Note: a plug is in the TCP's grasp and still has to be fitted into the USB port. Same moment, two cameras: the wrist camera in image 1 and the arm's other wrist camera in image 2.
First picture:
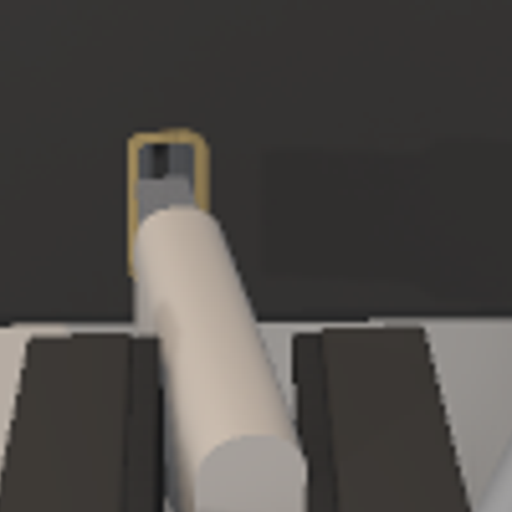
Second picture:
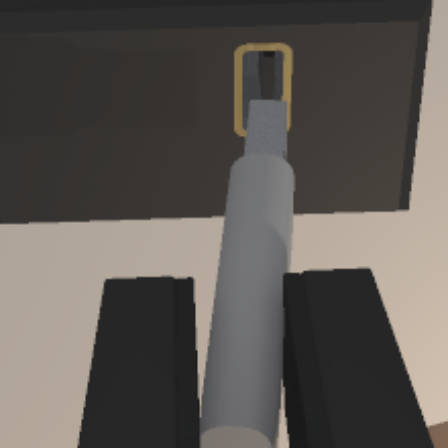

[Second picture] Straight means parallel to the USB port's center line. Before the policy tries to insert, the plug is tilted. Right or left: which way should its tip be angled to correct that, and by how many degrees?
Left, 7 degrees
